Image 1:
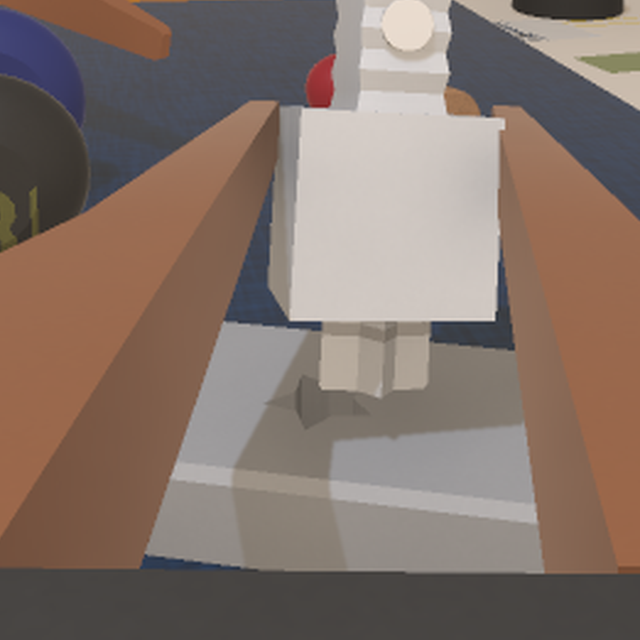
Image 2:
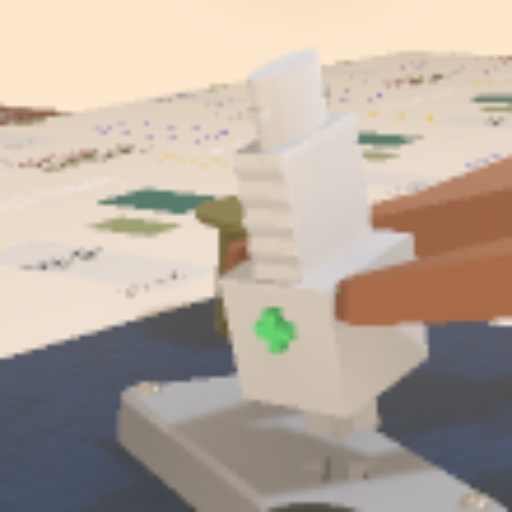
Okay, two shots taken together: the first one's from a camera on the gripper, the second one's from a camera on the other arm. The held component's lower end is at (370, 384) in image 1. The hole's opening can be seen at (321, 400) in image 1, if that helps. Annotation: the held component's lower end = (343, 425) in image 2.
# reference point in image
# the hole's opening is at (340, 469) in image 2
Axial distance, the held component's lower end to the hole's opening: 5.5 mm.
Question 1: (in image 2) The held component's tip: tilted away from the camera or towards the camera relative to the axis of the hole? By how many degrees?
9 deg away
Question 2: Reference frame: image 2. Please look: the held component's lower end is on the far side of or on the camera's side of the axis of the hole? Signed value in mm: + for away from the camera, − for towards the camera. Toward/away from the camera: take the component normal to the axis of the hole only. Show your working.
Image 2: tip at (343, 425), hole at (340, 469)
Image 1: tip at (370, 384), hole at (321, 400)
Let g be the gap along the axis, d the offset away from image 2's camera, and s the offset to the right in image 2
s ≈ 0.0 mm
In image 2 it looks 8.3 mm out along the axis: 0.94 g + 0.35 d = 8.3
In image 1 it looks 1.7 mm out along the axis: 0.87 g - 0.35 d - 0.33 s = 1.7
Solving: g = 5.5 mm, d = 8.9 mm
Answer: 8.9
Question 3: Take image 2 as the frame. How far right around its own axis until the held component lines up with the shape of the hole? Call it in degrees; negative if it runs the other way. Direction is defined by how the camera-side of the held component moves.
-23
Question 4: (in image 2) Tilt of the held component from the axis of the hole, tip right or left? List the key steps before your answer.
Tip at (343, 425)
50 mm back along its center line: (300, 171)
If it were straight, that would be at (365, 155)
The difference has a component of 62.6 px left
At about 5.81 px/mm, that's 62.6 / 5.81 = 10.8 mm
Its tail end leans asin(10.8 / 50) = 12° that way, so its tip points right
Answer: right
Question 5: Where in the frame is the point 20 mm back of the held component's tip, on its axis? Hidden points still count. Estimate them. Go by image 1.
(378, 225)
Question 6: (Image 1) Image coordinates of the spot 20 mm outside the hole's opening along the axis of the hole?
(322, 257)
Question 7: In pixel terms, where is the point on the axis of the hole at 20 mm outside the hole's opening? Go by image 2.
(348, 365)
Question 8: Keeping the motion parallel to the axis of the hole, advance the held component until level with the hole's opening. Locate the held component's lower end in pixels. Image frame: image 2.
(341, 452)
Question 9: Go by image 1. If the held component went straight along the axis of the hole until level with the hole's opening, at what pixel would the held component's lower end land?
(369, 424)
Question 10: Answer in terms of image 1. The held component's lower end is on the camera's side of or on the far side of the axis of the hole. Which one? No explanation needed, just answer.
camera's side
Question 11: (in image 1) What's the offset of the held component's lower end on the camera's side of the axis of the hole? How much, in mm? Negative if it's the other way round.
6.3
